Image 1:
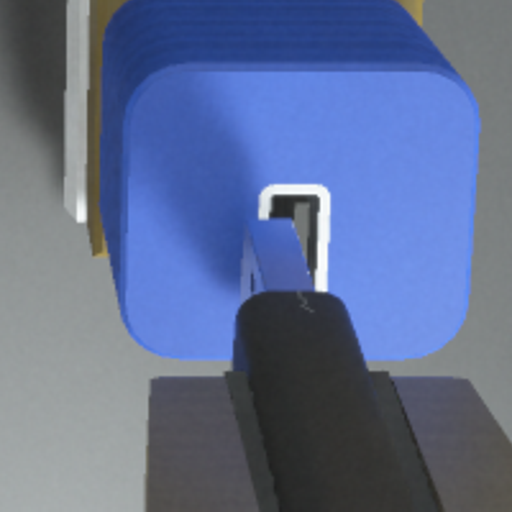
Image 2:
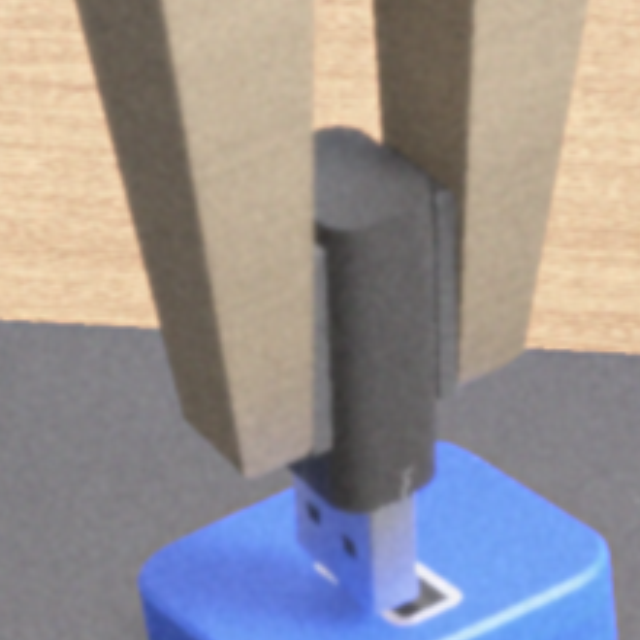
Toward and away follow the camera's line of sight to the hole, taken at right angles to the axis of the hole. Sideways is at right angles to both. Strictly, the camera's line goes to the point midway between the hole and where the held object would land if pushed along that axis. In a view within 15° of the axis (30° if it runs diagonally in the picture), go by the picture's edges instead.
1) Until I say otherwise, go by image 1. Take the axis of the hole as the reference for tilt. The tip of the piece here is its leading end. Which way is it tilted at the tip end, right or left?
right
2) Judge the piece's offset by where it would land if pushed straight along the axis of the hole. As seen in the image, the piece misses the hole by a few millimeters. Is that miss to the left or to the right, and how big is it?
To the left, 3.1 mm
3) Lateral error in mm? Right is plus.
-3.1 mm
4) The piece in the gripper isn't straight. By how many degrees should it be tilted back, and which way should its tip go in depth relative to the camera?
9°, tip away from the camera
